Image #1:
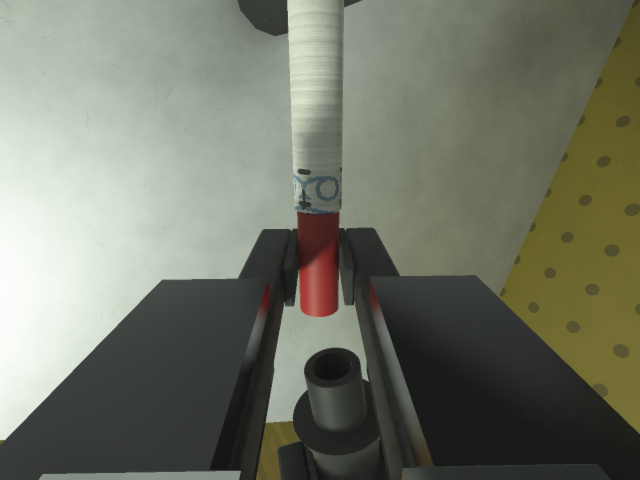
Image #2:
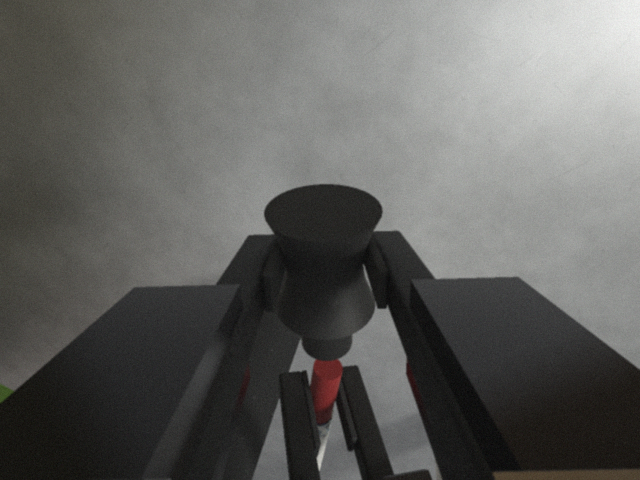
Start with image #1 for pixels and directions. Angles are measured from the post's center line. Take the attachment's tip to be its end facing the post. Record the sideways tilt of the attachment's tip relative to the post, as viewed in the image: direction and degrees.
Left, 8°

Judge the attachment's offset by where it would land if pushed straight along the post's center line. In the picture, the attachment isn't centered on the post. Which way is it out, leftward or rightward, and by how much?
Rightward, 4.2 mm

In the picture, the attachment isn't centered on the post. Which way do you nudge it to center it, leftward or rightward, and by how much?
Leftward, 4.2 mm

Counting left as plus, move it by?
4.2 mm

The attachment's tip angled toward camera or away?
toward

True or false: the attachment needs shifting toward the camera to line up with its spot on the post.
False

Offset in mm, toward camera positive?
3.1 mm
